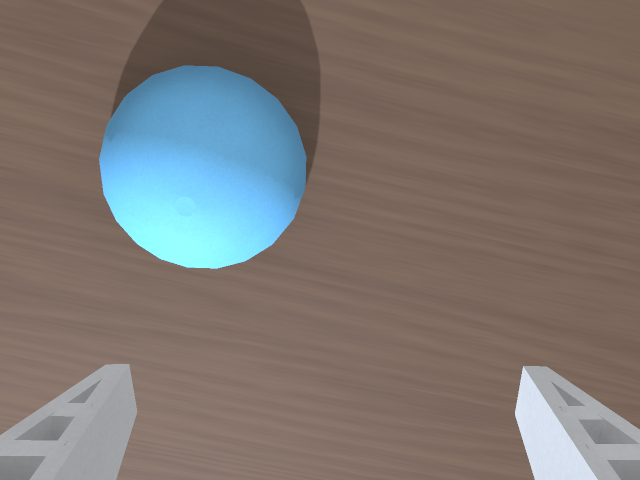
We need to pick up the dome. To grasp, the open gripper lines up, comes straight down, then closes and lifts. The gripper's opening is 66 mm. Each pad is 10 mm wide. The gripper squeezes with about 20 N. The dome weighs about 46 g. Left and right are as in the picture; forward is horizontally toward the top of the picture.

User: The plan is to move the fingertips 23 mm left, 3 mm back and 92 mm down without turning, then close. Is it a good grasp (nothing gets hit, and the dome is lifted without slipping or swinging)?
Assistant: No.

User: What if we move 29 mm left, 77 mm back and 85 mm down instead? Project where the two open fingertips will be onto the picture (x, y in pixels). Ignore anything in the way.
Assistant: (147, 404) and (335, 405)

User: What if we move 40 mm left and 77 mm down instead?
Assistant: (69, 212) and (301, 213)

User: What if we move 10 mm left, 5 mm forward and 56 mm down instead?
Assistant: (154, 226) and (417, 227)

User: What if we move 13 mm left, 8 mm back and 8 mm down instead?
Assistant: (81, 395) and (429, 397)

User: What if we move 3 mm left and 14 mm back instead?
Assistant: (127, 449) and (491, 452)

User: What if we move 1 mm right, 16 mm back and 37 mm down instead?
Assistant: (190, 342) and (469, 343)
